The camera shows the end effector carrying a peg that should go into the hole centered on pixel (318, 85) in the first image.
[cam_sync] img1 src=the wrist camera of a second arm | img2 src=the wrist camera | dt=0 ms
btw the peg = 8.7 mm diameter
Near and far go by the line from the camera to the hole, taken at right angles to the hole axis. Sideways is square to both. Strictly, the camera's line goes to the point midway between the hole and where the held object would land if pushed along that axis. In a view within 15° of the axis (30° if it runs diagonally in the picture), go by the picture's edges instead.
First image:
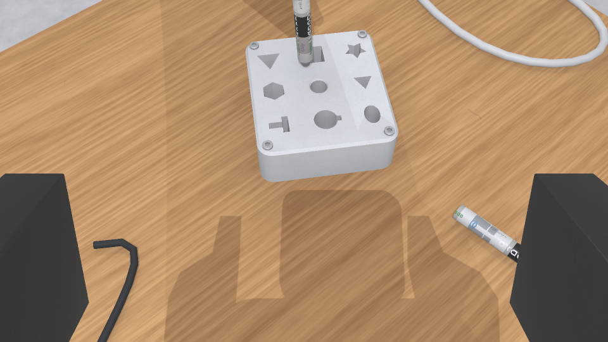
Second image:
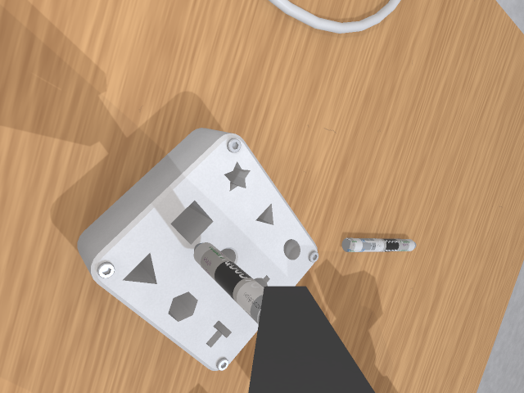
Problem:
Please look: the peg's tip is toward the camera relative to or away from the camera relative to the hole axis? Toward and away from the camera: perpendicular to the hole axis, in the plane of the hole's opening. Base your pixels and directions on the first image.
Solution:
Away
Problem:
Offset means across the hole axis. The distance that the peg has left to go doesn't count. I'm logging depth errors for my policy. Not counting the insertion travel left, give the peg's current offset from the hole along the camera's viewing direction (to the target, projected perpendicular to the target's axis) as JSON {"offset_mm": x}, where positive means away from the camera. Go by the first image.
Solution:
{"offset_mm": 14.1}
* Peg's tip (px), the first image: (305, 64)
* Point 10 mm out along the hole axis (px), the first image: (319, 73)
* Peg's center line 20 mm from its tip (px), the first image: (303, 37)
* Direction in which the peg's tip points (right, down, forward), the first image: [0.06, 0.56, 0.83]
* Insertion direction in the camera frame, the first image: [0.01, 0.54, 0.84]
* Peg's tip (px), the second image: (199, 248)
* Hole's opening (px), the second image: (226, 259)
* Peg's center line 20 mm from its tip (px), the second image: (221, 268)
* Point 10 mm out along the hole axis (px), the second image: (239, 268)
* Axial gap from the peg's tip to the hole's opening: 2.3 mm
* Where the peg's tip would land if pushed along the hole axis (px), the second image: (196, 246)
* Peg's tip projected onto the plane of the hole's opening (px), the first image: (305, 66)
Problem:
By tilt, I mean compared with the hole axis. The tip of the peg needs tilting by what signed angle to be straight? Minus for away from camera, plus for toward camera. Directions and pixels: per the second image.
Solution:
+2°
